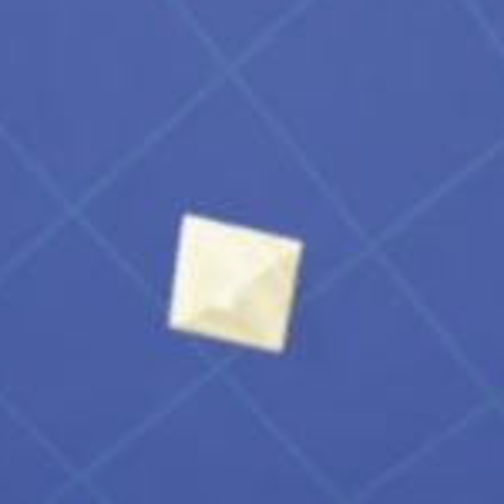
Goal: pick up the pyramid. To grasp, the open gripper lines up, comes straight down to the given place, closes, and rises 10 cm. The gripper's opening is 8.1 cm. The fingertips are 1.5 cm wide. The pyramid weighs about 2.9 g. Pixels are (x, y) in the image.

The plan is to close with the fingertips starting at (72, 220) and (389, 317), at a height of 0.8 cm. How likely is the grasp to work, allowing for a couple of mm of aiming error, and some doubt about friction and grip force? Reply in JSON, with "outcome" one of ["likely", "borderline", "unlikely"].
{"outcome": "unlikely"}
